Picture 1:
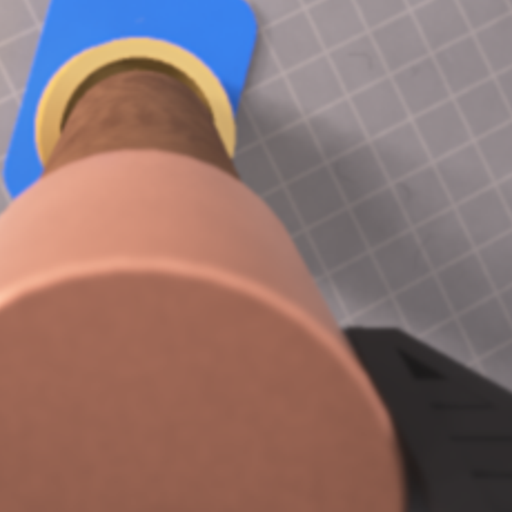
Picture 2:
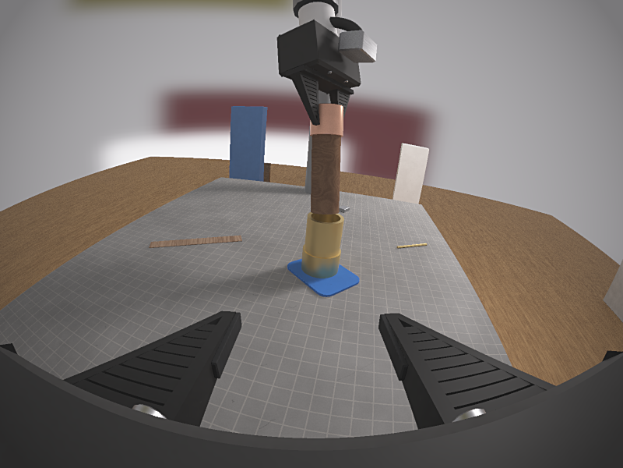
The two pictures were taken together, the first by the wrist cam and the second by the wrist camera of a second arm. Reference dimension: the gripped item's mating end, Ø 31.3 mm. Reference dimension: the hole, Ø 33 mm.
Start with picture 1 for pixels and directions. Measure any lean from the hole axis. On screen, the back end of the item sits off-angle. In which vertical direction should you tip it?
Up

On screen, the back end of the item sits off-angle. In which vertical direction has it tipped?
Down

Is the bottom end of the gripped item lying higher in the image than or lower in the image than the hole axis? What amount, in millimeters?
2 mm lower

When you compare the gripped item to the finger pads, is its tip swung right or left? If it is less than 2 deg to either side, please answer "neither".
neither

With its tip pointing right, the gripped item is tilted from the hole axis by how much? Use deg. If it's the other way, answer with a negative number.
6

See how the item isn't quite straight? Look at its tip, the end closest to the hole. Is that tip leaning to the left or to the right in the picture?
Right
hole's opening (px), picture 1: (138, 135)
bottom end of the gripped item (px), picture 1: (140, 146)
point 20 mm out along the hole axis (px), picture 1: (149, 139)
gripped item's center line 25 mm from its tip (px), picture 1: (140, 177)
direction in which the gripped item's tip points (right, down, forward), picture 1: [0.00, -0.12, 0.99]
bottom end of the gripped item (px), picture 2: (324, 211)
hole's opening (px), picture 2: (325, 216)
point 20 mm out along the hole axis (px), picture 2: (327, 199)
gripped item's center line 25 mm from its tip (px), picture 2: (325, 189)
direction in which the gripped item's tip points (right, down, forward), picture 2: [-0.02, 0.97, 0.25]
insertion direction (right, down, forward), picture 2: [-0.09, 0.91, 0.41]
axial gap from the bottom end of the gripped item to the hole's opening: 5 mm
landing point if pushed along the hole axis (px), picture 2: (324, 216)
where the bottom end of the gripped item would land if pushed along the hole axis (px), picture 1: (138, 145)

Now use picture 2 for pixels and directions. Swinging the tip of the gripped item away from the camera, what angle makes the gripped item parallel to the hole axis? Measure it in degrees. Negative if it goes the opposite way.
10

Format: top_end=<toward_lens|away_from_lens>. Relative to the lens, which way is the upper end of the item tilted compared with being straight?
top_end=away_from_lens
